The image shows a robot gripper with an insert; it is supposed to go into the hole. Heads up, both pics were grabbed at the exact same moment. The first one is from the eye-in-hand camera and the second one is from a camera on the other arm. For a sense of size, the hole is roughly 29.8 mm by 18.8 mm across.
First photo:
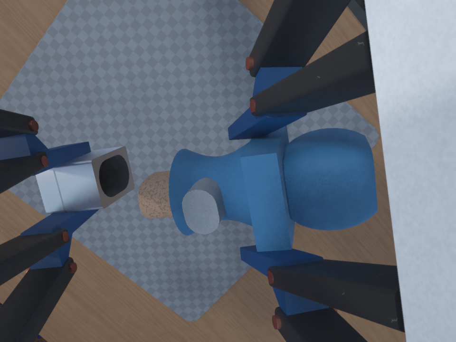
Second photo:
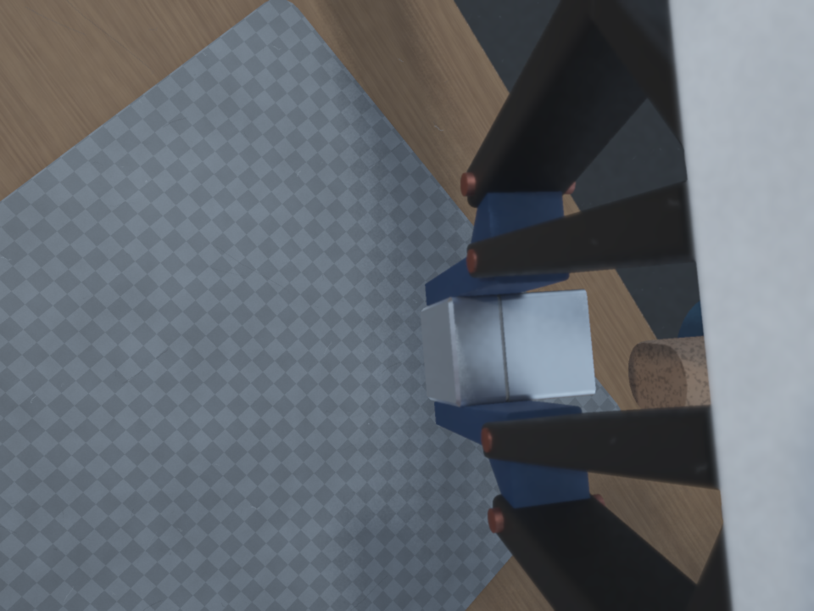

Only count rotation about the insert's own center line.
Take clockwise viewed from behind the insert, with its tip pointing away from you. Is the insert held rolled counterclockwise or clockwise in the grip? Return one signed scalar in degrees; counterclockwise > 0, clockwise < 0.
20

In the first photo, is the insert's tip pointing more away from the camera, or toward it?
away

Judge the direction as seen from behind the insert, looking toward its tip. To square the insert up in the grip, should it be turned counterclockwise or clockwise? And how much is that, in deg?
clockwise, 20°

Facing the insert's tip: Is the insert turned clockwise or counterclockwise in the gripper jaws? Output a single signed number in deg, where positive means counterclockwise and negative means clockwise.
-20
